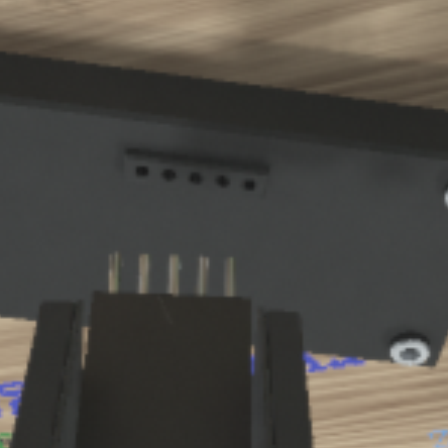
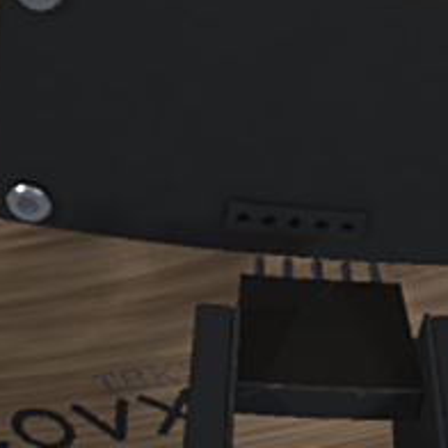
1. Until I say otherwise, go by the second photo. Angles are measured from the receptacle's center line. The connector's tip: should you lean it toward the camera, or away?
toward
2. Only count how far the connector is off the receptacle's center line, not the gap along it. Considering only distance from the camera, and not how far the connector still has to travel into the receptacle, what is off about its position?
It is too close to the camera
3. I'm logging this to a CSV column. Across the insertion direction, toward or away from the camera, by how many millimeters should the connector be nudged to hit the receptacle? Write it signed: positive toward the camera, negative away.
-3
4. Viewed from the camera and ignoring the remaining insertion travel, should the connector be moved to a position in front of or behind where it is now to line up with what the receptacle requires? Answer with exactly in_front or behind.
behind
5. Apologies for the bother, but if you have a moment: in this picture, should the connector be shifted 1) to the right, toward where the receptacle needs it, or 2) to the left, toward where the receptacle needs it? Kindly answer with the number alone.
2
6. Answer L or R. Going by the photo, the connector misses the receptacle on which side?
R
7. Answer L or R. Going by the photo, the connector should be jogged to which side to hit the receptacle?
L
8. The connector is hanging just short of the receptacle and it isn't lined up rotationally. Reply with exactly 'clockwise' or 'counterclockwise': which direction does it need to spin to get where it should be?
clockwise
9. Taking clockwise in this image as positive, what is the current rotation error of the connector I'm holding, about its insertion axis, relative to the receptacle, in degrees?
-3°
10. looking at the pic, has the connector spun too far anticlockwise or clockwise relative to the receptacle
anticlockwise
